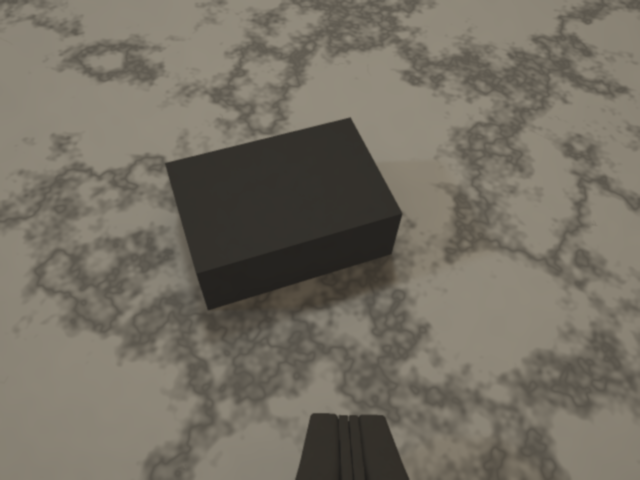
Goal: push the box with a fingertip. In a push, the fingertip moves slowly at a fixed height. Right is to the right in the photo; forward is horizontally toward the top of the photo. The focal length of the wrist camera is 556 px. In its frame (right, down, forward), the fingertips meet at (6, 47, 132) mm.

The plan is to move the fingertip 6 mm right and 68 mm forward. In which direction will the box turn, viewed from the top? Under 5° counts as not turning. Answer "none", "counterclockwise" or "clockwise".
counterclockwise
